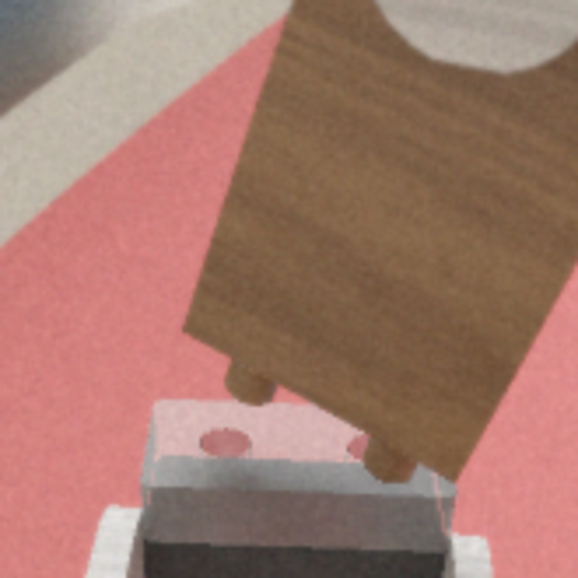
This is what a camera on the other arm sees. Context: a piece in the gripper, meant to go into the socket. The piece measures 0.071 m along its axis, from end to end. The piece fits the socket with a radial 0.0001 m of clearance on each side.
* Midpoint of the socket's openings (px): [299, 445]
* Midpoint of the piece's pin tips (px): [316, 430]
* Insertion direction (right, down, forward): [-0.07, 0.78, 0.62]
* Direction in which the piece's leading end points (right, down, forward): [-0.32, 0.67, 0.66]
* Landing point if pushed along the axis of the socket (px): [312, 477]
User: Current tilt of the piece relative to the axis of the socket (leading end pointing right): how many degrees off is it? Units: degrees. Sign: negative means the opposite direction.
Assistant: -15
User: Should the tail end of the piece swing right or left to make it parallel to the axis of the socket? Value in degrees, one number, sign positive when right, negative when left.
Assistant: -15
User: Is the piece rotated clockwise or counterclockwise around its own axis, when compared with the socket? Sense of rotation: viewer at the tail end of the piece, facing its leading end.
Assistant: Clockwise
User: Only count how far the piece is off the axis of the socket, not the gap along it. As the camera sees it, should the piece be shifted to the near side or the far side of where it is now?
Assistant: the far side
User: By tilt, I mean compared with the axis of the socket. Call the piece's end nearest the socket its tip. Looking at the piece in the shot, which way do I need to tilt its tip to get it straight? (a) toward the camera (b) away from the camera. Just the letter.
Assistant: a
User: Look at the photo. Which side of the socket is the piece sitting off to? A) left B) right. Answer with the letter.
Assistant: B
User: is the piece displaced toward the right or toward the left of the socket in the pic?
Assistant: toward the right
